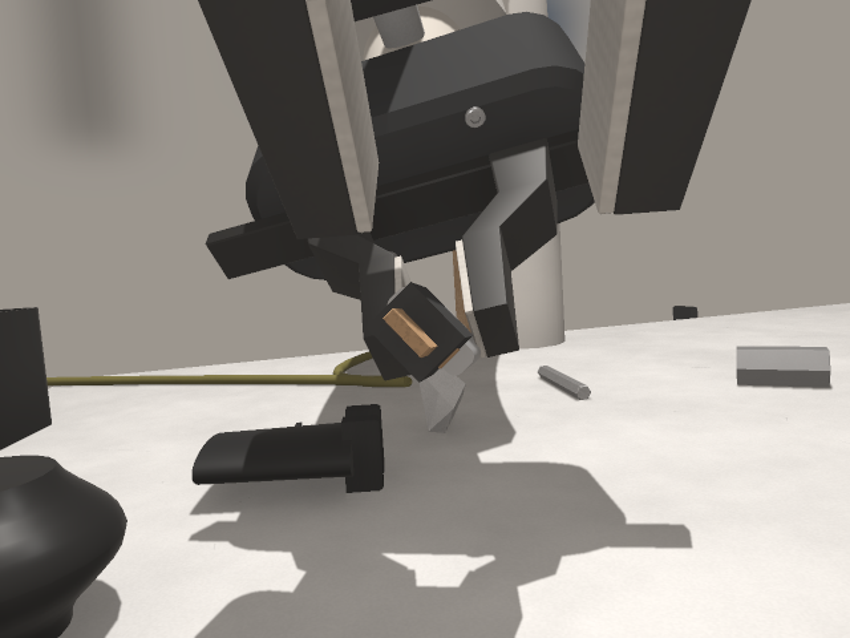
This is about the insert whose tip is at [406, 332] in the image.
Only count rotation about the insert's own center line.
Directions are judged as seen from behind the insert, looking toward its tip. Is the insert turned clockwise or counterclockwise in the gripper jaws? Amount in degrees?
31.2 deg clockwise

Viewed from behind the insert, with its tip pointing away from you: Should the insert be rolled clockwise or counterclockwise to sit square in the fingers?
counterclockwise

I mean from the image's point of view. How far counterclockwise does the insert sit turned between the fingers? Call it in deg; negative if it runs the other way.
31.2
